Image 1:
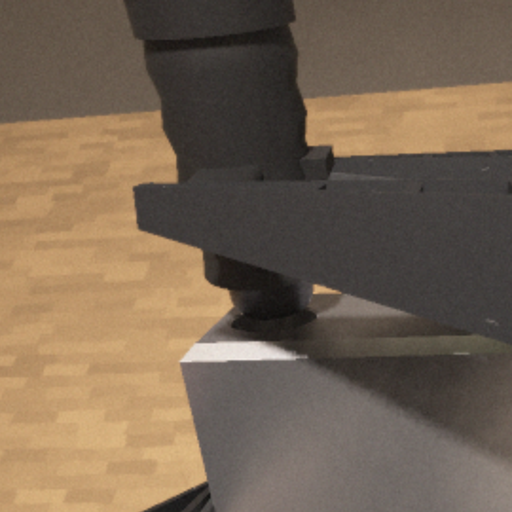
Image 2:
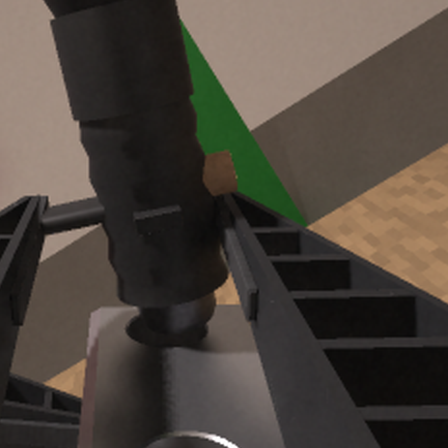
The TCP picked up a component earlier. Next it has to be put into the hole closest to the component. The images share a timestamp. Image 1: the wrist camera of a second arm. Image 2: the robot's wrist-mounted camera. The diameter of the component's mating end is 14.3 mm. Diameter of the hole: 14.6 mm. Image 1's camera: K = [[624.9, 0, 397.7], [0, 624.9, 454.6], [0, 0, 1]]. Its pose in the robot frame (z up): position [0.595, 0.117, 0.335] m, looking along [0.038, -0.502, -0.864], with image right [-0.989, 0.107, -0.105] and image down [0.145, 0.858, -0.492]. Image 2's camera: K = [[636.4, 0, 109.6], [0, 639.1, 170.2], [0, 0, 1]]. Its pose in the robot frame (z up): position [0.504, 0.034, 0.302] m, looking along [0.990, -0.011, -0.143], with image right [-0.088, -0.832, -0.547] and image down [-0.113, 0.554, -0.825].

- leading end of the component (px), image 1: x=275, y=302
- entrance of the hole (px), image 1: x=273, y=317
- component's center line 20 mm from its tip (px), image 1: x=249, y=183
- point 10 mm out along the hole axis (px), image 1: x=264, y=258
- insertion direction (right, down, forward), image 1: [0.05, 0.87, 0.48]
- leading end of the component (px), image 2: x=179, y=317
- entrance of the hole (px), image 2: x=166, y=327
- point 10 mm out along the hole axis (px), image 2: x=165, y=276
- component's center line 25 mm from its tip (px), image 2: x=151, y=187
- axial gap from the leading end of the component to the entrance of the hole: 2 mm
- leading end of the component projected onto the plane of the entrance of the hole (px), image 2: x=180, y=327
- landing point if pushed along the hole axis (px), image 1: x=276, y=313

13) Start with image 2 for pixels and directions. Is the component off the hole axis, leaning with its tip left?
no

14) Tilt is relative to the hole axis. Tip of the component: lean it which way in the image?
Left

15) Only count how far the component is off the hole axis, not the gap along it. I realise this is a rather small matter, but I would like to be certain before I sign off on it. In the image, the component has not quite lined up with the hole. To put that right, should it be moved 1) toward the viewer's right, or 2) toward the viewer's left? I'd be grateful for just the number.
2

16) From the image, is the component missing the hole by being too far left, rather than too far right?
No

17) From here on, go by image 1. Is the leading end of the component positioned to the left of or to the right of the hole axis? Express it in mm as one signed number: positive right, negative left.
1

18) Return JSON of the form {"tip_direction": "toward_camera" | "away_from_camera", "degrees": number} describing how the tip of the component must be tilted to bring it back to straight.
{"tip_direction": "toward_camera", "degrees": 10}

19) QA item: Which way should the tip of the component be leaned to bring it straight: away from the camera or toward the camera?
The tip should be leaned 10° toward the camera.
